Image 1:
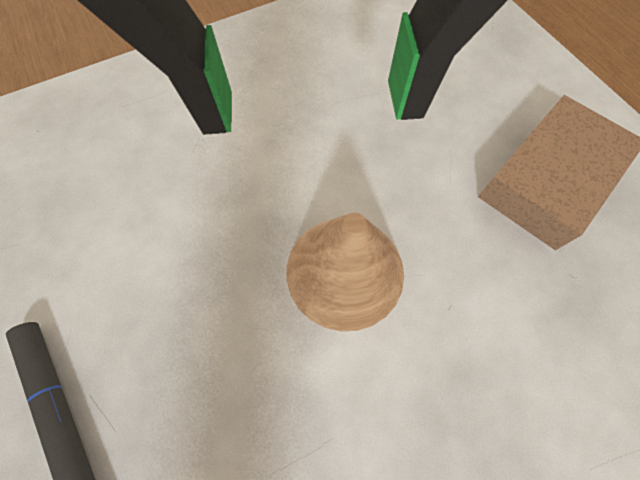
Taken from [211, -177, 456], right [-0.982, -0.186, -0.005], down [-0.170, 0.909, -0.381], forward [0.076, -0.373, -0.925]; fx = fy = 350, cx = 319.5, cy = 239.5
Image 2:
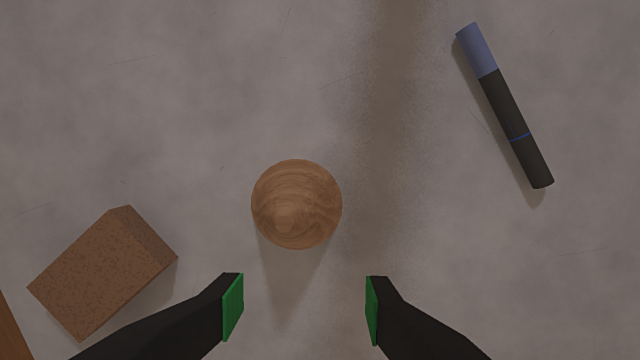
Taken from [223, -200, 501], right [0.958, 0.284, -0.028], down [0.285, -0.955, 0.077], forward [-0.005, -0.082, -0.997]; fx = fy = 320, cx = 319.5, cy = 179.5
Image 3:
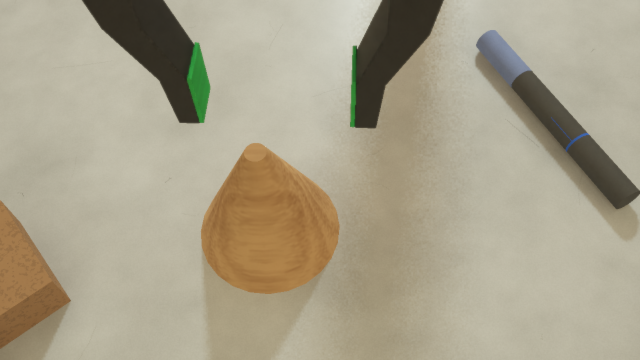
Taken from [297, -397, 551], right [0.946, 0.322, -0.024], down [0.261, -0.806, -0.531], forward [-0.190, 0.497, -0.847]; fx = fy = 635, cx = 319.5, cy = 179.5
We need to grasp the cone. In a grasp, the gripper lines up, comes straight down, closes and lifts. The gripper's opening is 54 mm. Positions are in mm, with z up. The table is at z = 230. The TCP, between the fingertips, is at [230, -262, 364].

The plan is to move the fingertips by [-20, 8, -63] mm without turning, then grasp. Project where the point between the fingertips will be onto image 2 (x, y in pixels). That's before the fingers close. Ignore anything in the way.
[285, 229]

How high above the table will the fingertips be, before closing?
71 mm

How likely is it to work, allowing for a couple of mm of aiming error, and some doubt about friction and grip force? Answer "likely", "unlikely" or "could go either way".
likely

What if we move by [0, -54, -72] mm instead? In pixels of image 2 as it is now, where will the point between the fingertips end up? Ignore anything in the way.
[290, 321]

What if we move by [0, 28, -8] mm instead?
[322, 229]

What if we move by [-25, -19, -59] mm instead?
[264, 270]

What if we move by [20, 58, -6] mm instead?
[384, 179]

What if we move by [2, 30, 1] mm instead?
[327, 230]

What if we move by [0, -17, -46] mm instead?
[302, 286]
